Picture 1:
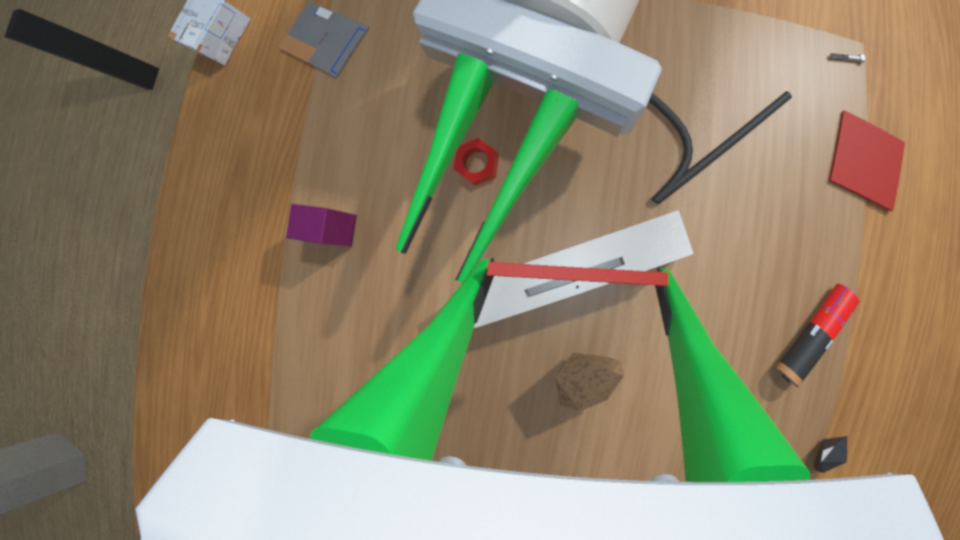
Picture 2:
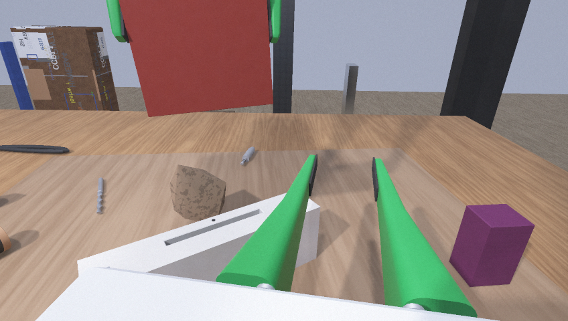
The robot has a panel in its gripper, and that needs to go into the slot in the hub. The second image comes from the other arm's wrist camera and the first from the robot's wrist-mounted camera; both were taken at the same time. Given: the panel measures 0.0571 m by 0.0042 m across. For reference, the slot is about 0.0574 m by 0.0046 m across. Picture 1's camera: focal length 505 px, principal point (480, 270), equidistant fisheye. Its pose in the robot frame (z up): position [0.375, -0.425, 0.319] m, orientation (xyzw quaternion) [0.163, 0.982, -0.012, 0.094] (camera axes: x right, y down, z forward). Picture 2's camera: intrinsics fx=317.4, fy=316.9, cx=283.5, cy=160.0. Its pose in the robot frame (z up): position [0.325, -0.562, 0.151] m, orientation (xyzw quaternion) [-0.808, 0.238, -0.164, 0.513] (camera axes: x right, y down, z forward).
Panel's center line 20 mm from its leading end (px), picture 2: (206, 65)
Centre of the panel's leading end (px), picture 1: (568, 275)
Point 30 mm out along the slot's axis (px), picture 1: (574, 278)
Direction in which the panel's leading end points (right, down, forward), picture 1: [0.11, 0.02, 0.99]
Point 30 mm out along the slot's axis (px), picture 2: (213, 178)
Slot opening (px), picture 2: (217, 225)
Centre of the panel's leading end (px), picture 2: (212, 109)
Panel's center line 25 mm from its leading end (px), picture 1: (572, 274)
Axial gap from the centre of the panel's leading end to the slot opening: 68 mm
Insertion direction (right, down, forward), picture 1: [0.19, -0.01, 0.98]
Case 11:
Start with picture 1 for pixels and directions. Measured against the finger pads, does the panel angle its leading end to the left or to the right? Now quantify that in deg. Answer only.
Left, 4°
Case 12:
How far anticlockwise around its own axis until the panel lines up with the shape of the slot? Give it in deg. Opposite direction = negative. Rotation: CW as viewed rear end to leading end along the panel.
22
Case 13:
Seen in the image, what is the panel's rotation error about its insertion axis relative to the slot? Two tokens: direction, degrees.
clockwise 22
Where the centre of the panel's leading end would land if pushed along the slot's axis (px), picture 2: (221, 227)
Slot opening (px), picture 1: (574, 277)
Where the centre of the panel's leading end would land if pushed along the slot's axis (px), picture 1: (570, 273)
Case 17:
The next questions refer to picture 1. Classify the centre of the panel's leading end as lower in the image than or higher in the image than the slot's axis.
Higher
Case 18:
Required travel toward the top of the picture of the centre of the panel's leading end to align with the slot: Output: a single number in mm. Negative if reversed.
-2
